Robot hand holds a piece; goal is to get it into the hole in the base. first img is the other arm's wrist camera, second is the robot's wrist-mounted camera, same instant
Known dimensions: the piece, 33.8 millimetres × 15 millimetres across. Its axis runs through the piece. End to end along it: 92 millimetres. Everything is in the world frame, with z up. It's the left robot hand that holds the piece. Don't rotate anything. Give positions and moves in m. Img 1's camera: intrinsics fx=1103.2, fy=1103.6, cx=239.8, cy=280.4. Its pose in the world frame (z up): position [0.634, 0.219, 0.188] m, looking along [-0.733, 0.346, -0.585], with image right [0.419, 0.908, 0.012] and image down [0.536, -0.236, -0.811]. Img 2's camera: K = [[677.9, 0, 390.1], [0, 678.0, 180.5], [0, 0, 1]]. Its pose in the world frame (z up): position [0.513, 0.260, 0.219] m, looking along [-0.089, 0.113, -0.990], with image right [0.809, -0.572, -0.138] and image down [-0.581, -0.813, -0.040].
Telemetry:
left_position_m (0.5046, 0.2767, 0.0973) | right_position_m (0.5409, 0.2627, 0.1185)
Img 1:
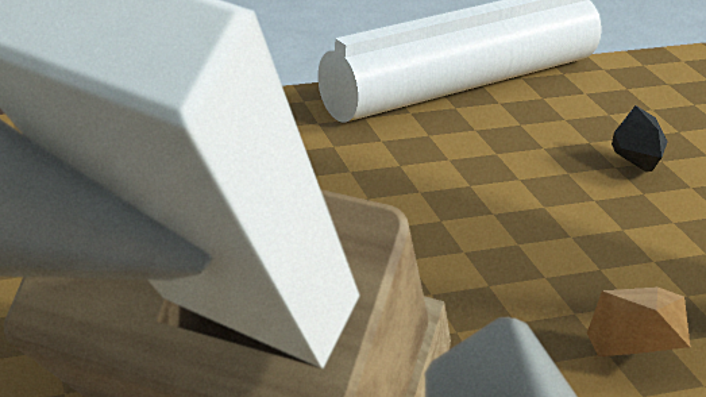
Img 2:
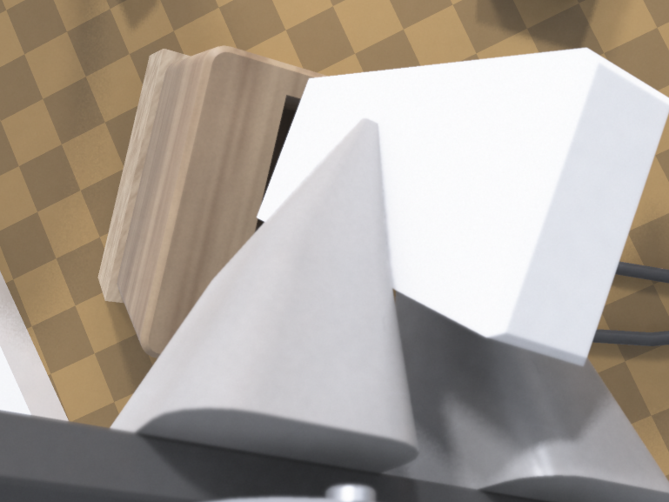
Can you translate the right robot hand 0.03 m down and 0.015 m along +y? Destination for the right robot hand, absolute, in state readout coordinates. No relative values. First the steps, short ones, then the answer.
Now at (0.5409, 0.2627, 0.1185)
Move by (0.0000, 0.0150, -0.0300)
x: 0.5409 + 0.0000 = 0.5409
y: 0.2627 + 0.0150 = 0.2777
z: 0.1185 - 0.0300 = 0.0885
Answer: (0.5409, 0.2777, 0.0885)
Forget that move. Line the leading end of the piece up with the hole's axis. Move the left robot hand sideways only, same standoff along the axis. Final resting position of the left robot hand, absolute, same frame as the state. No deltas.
(0.5023, 0.2741, 0.0970)
